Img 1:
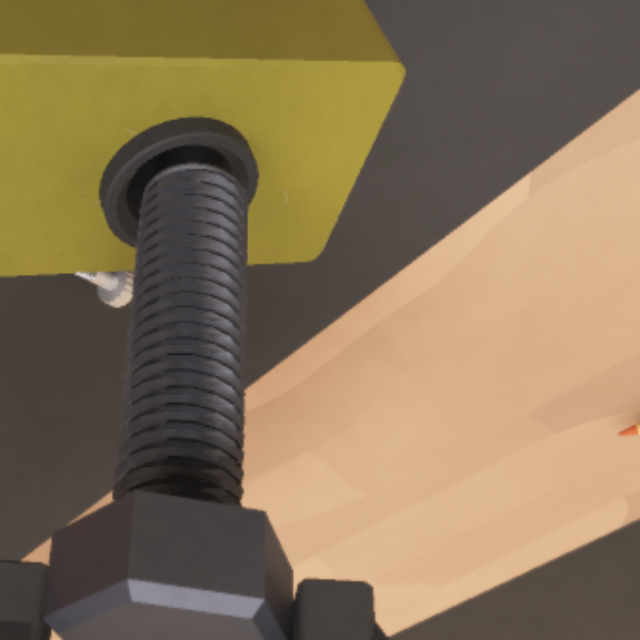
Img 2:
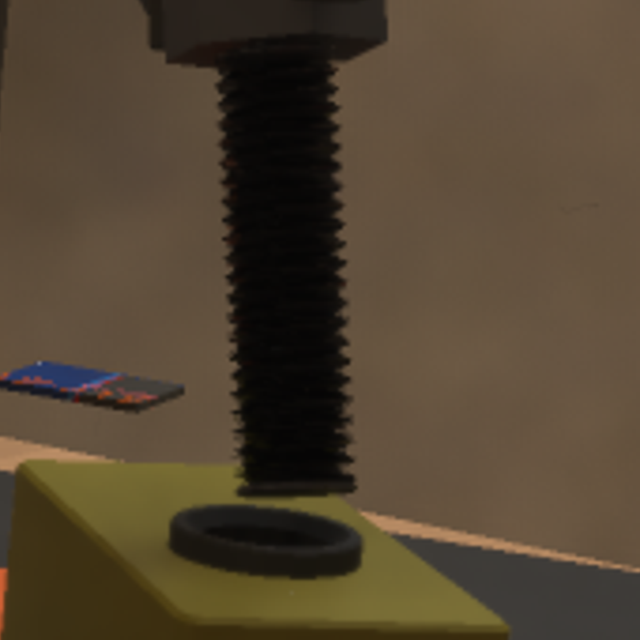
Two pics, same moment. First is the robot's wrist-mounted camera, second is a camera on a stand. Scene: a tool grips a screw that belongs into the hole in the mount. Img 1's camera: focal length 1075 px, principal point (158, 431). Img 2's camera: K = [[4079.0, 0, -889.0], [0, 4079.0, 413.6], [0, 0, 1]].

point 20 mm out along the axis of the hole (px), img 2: (282, 377)
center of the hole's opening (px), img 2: (266, 527)
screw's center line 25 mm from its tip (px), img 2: (287, 304)
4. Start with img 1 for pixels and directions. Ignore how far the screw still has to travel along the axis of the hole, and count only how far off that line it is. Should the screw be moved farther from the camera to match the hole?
Yes
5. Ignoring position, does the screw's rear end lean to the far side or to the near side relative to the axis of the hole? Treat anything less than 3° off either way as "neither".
near side
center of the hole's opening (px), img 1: (183, 197)
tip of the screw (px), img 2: (296, 494)
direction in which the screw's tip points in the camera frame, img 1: [0.06, -0.83, 0.56]
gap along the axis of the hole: 4.4 mm
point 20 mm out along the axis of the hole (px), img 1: (221, 295)
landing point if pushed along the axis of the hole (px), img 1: (186, 179)
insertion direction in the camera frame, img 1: [-0.26, -0.81, 0.52]
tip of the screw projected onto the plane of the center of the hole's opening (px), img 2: (292, 527)
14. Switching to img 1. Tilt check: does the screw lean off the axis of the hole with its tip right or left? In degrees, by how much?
17.4° right
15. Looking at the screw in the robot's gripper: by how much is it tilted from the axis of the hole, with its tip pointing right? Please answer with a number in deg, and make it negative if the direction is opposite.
17.4
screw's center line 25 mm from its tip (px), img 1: (187, 331)
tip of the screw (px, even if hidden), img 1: (194, 200)
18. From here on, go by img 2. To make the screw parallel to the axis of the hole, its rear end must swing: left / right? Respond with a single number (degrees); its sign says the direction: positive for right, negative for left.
8.5
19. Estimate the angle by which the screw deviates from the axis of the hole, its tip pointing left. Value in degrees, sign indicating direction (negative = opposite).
-8.5
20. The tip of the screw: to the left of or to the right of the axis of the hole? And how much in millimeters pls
3.2 mm right
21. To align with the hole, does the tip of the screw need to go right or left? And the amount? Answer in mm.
3.2 mm left
